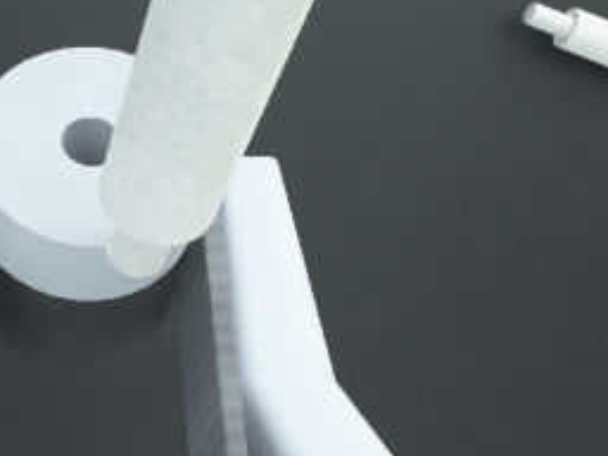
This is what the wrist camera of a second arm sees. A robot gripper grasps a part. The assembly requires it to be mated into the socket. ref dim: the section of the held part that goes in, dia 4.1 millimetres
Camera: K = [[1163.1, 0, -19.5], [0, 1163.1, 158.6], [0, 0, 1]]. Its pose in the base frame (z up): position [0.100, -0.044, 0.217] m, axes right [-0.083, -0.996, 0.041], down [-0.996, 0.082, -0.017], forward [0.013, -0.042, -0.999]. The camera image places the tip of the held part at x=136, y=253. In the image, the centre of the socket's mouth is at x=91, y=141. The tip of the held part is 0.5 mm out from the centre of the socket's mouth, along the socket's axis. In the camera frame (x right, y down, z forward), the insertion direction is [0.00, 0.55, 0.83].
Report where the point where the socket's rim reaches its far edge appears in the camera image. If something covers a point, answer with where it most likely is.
x=96, y=117
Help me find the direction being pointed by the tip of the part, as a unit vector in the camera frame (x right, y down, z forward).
[-0.08, 0.57, 0.82]
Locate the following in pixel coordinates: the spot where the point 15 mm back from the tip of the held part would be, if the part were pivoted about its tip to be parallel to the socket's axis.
x=164, y=129
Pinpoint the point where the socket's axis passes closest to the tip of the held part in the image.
x=91, y=137
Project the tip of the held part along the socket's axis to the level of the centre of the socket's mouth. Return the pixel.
x=135, y=257
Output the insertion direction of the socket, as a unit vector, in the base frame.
[-0.54, 0.01, -0.84]
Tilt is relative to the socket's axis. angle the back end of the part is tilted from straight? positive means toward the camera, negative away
-2.4°
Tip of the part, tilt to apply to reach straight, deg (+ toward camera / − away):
-2.4°
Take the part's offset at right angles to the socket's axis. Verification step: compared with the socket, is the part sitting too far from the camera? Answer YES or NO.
NO
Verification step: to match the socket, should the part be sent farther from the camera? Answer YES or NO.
YES
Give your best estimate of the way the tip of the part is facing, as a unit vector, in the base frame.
[-0.55, 0.09, -0.83]
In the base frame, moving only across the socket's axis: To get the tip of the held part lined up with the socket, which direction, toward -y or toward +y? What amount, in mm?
1.6 mm +y
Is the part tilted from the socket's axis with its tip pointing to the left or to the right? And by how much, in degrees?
4.1° left
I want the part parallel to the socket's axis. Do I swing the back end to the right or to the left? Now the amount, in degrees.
4.1° left
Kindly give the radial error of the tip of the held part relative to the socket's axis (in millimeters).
10.1
